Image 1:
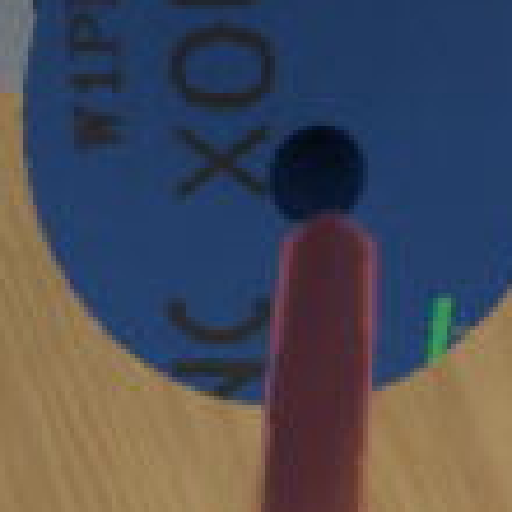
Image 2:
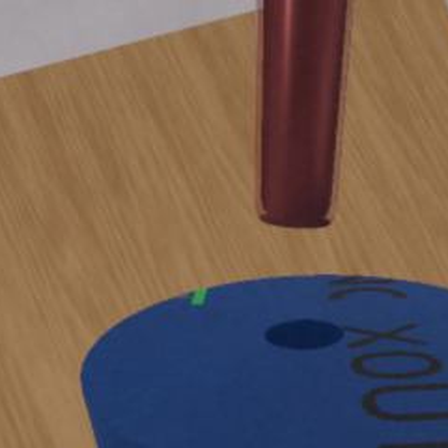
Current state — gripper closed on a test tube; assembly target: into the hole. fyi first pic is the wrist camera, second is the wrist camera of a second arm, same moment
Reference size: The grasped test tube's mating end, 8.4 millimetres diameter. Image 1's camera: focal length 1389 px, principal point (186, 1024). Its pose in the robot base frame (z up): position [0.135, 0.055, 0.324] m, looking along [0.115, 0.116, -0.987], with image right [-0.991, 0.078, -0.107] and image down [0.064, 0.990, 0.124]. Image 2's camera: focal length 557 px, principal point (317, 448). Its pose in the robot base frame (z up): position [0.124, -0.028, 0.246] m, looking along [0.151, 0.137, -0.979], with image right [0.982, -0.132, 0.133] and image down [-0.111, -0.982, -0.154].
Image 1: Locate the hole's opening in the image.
(317, 177)

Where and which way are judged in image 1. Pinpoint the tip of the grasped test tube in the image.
(328, 257)

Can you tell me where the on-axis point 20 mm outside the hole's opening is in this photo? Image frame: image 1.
(326, 290)

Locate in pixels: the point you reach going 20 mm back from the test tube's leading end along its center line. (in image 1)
(319, 381)

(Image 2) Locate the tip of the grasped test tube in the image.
(295, 220)

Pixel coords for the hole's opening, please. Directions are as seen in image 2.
(304, 333)

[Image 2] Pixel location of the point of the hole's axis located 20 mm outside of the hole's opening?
(299, 130)

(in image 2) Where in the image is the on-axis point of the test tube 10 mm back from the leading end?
(300, 106)

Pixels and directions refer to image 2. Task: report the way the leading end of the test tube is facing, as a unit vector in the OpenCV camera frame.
[-0.07, 0.83, 0.55]

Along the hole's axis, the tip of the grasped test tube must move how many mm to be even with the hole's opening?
11.8 mm

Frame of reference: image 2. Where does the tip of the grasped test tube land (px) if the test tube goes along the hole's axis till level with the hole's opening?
(298, 329)

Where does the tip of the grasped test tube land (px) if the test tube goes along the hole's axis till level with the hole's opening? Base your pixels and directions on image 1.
(322, 193)

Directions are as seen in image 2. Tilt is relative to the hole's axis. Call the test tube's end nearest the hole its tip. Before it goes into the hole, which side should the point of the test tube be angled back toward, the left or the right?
It should be angled back toward the right.

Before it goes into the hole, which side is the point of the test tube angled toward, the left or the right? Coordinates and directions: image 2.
It's angled toward the left.

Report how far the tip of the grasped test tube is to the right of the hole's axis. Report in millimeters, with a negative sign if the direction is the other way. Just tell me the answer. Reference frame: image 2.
-0.7

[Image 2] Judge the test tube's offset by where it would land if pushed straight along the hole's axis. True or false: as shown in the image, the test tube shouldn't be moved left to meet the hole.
True

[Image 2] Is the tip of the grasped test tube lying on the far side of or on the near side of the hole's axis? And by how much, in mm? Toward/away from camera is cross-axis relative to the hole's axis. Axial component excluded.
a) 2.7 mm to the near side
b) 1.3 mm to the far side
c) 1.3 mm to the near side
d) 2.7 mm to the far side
b

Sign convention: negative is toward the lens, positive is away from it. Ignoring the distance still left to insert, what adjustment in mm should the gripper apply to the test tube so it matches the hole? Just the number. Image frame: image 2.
-1.3
